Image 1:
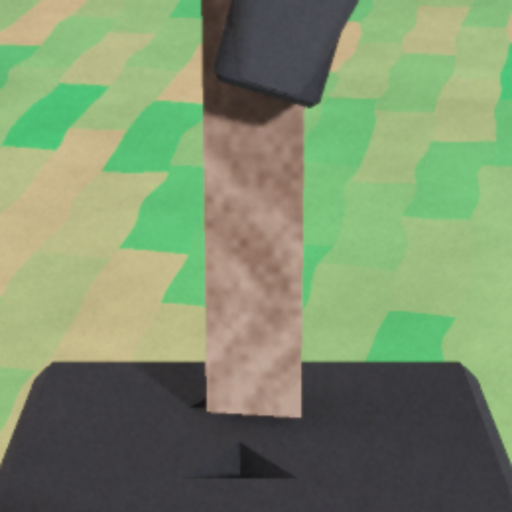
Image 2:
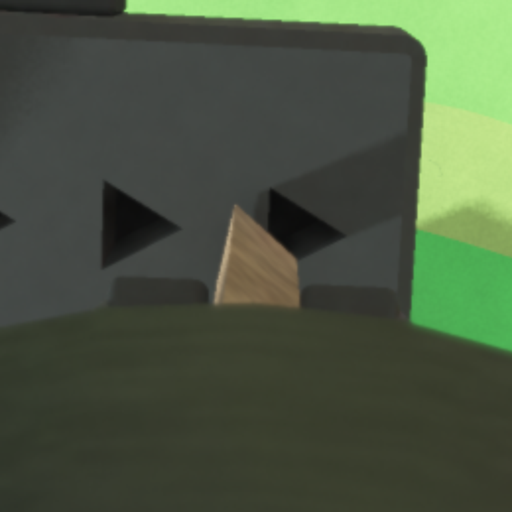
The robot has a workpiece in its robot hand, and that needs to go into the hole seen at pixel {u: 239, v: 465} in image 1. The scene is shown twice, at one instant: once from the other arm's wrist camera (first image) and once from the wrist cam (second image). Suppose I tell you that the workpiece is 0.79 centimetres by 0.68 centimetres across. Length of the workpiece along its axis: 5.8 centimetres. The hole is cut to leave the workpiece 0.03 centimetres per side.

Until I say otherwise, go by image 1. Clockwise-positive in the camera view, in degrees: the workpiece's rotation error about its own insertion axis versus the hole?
10°
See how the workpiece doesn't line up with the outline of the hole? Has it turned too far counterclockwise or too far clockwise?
clockwise
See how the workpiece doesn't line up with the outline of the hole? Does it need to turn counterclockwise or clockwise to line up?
counterclockwise
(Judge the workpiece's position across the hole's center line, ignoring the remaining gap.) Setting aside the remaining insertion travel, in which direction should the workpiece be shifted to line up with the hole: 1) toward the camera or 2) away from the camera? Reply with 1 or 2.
1
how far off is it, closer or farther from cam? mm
farther, 11.5 mm
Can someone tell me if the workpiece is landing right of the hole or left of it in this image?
It's landing right of it.
